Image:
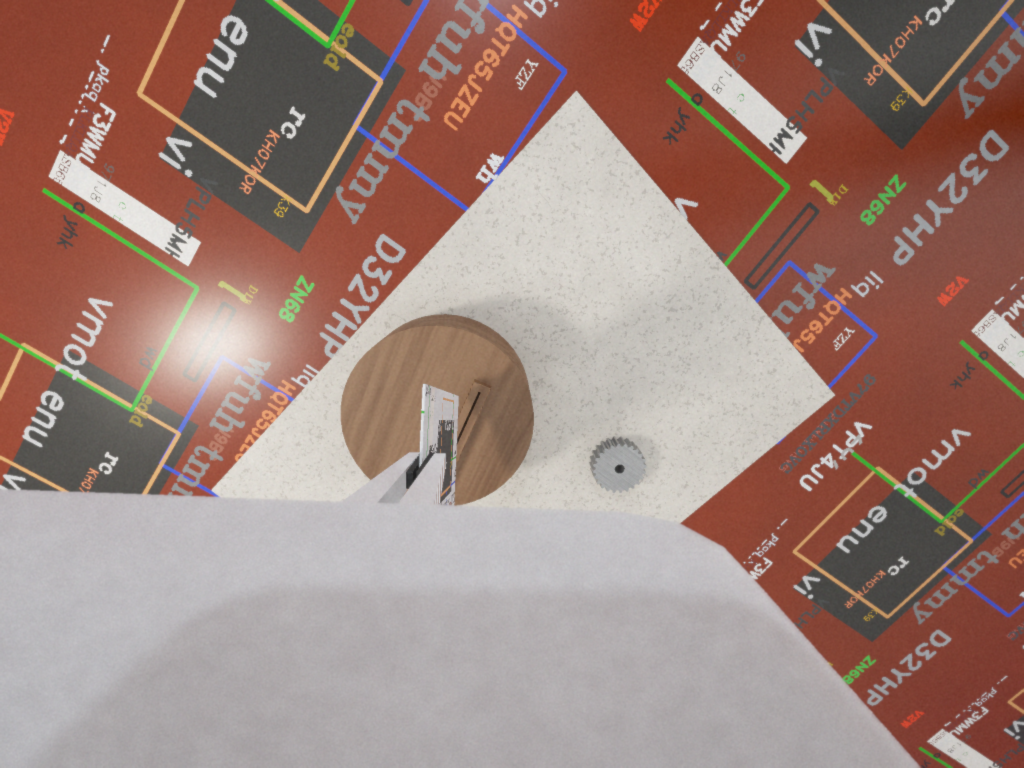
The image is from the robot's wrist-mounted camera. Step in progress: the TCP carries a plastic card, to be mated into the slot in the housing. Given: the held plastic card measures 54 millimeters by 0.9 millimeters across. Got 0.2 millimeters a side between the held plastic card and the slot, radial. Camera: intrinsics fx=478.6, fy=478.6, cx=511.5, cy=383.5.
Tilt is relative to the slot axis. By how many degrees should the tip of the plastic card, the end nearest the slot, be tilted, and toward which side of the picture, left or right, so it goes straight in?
6° to the left

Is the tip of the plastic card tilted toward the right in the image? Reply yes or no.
yes

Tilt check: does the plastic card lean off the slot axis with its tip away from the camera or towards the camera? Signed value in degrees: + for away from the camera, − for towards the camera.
19

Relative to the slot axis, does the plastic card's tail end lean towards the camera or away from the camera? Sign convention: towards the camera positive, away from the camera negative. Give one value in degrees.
19

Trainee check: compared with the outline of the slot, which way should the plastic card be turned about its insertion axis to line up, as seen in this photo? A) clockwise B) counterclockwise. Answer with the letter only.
A

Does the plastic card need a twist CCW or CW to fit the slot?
It needs a 22° twist CW.

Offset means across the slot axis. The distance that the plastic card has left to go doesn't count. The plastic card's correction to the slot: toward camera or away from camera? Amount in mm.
Toward camera, 1.4 mm.

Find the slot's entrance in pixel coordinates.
x=459, y=437

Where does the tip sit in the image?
x=455, y=450

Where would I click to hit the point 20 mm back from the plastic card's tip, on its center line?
x=449, y=453

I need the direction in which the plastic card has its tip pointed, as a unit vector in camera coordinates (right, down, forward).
[0.01, 0.07, 1.00]

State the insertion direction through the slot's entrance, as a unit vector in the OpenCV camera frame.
[-0.02, -0.28, 0.96]

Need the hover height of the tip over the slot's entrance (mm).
13.5

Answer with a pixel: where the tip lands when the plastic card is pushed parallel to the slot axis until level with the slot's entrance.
x=457, y=439

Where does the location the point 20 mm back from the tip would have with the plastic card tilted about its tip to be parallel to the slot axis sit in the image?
x=451, y=468

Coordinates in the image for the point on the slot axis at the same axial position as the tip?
x=456, y=447
